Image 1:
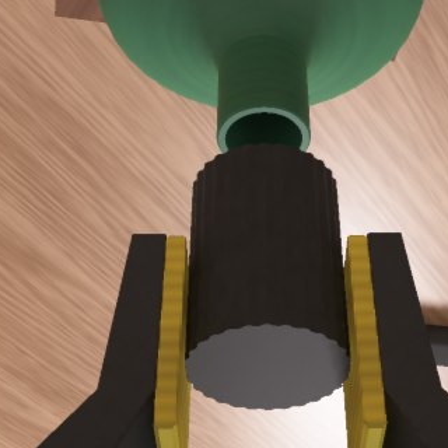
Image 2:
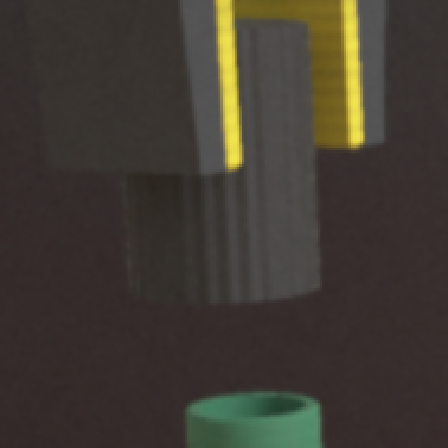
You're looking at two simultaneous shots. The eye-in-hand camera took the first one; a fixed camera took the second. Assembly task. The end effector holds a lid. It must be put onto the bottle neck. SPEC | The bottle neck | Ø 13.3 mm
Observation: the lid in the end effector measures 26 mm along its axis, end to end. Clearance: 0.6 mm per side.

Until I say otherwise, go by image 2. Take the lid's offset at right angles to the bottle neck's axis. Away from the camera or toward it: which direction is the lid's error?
Away from the camera.

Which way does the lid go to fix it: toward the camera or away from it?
Toward the camera, 1.6 mm.

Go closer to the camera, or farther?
Closer.

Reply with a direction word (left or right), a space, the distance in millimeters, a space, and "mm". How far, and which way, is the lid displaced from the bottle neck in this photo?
left 2.1 mm

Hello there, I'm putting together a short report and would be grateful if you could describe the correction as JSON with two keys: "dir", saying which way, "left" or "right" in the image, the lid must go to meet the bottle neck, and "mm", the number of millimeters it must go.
{"dir": "right", "mm": 2.1}

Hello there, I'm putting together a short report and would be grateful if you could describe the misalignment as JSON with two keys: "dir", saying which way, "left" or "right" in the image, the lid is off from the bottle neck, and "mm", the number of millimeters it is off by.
{"dir": "left", "mm": 2.1}
